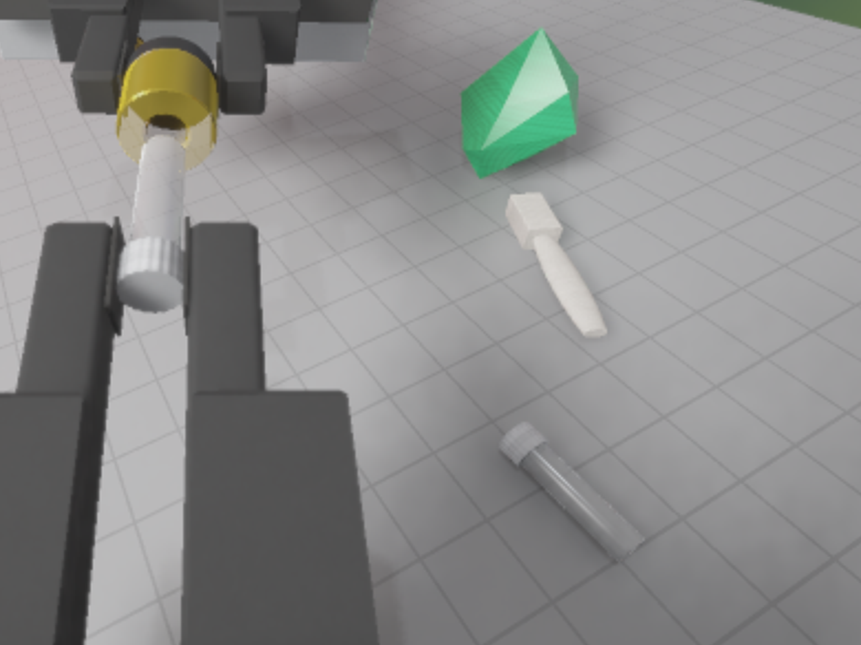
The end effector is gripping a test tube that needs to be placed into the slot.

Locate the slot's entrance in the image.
(166, 134)
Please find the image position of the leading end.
(164, 151)
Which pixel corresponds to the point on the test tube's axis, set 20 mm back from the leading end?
(158, 216)
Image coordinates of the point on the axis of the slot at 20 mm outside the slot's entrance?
(161, 192)
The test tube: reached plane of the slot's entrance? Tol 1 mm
No
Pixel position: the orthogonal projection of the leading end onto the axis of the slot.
(164, 164)
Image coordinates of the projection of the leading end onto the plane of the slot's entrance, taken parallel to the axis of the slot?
(166, 121)
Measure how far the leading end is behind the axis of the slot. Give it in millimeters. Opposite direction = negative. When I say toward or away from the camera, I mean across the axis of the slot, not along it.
-3.4
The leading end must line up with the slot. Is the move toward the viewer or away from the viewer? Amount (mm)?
3.4 mm away
